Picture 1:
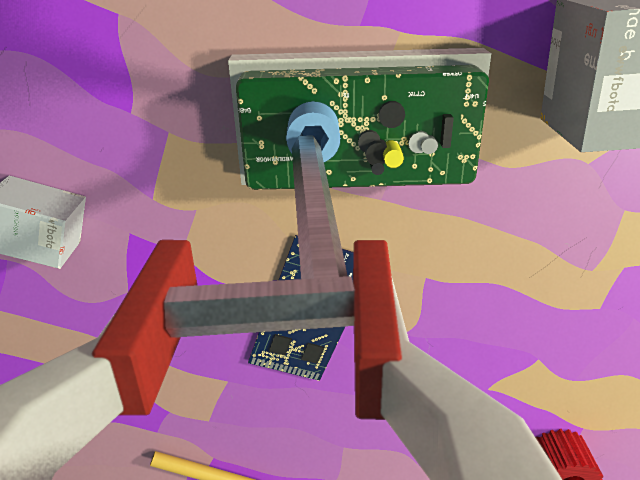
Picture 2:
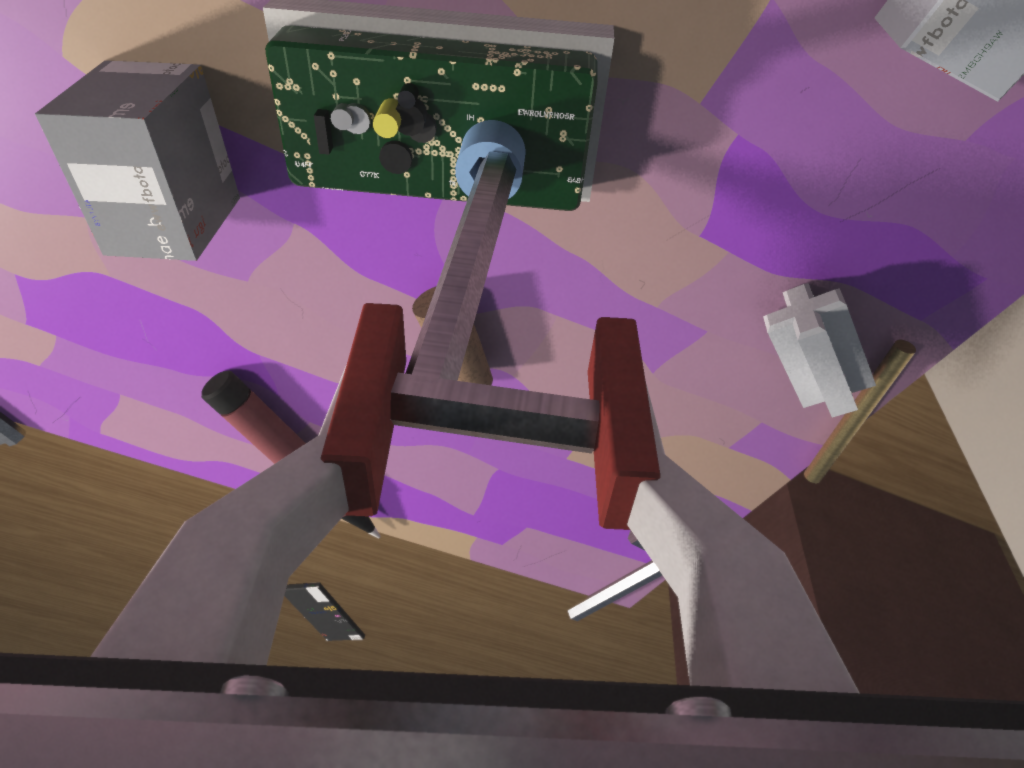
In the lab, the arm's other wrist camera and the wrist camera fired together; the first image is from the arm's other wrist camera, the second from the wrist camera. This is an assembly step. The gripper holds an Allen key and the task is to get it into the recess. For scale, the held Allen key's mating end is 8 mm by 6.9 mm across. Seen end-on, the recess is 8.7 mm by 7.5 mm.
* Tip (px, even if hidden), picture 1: [306, 147]
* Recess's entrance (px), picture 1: [313, 139]
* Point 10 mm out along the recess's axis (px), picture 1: [313, 152]
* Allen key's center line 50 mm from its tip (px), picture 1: [318, 236]
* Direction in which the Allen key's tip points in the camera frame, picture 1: [-0.07, -0.50, 0.86]
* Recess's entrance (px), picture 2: [488, 173]
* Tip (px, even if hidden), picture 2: [498, 166]
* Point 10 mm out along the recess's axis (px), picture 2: [483, 197]
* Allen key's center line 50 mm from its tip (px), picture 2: [452, 310]
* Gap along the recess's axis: 0 mm
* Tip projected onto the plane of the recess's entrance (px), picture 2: [498, 165]
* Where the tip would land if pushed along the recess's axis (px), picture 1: [306, 146]
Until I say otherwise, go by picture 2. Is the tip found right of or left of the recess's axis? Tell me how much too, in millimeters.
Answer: Right, 2 mm
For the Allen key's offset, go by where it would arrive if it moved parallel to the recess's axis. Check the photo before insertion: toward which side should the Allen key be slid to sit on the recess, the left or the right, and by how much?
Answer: The left, 2 mm
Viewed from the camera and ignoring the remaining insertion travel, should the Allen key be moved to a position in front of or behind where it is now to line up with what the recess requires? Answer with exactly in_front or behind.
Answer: behind
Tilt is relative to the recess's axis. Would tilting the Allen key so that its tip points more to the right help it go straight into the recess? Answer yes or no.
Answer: no
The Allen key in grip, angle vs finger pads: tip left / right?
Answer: Right
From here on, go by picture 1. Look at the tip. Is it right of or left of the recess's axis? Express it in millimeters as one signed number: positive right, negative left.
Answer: -2
